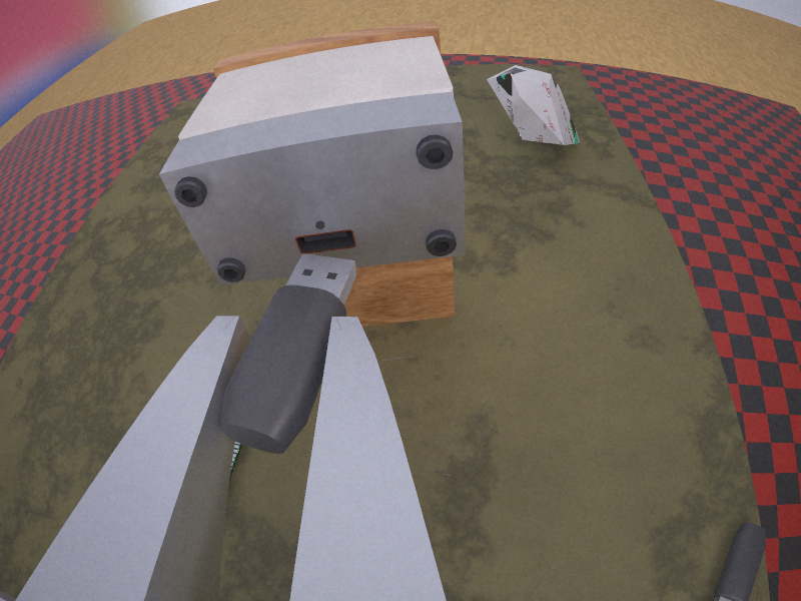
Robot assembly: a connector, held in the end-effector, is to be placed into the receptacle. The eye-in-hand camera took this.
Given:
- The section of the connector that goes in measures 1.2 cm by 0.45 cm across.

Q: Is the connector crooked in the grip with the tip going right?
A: yes

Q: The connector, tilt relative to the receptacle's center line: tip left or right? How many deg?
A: 15° right

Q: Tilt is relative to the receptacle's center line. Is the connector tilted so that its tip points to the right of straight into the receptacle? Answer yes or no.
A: yes

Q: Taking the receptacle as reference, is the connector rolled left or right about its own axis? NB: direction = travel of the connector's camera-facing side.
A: right

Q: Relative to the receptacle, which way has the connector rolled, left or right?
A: right

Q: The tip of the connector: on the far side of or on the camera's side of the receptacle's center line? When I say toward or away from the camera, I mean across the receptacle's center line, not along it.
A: far side

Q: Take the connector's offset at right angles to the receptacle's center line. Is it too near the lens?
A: No

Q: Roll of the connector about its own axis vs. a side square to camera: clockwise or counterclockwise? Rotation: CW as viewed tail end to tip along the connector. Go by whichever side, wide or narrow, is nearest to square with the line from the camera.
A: counterclockwise

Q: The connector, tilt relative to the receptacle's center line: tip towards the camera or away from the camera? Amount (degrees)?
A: 1° away

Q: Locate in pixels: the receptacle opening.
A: (325, 242)

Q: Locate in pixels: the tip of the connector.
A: (329, 264)

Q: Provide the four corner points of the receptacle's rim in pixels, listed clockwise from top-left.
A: (296, 237), (351, 230), (355, 246), (302, 253)

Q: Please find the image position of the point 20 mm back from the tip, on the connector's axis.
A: (297, 334)

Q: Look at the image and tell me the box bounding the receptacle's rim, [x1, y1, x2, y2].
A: [296, 230, 355, 253]

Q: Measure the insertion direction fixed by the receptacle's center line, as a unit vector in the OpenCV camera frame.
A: [-0.05, -0.77, 0.63]

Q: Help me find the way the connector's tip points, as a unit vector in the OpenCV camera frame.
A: [0.20, -0.71, 0.67]

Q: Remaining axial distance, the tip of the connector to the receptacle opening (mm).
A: 5 mm

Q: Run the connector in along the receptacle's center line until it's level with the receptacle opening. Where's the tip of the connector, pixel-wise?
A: (330, 248)

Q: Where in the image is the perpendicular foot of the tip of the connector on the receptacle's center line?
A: (324, 257)
